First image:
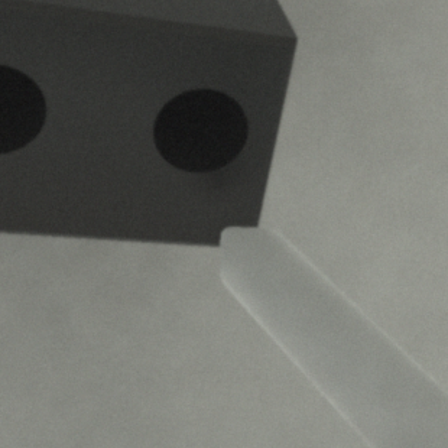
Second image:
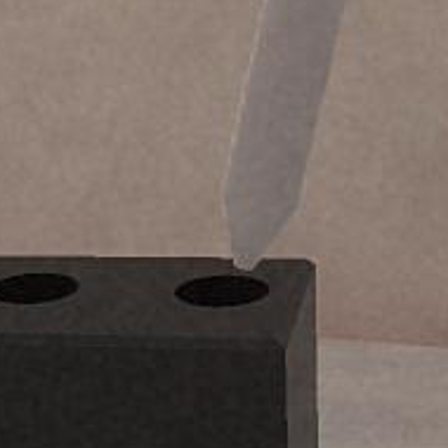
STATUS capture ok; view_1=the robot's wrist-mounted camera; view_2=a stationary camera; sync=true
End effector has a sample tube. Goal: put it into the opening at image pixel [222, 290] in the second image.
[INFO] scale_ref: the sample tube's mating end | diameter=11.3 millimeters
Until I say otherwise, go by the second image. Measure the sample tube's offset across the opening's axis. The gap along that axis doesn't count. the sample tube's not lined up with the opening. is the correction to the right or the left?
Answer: to the left
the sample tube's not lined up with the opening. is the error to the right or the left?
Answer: to the right
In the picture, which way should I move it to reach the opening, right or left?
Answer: left
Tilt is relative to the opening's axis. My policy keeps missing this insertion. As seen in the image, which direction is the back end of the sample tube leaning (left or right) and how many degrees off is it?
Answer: Right, 14 degrees
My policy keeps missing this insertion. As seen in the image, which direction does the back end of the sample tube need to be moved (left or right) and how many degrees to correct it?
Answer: Left, 14 degrees
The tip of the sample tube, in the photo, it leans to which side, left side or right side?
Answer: left
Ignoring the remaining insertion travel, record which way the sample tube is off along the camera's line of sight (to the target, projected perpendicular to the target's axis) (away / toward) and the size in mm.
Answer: Toward, 14 mm
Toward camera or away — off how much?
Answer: 14 mm toward the camera.
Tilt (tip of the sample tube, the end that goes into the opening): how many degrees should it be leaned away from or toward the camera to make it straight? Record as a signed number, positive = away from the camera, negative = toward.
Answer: 4°
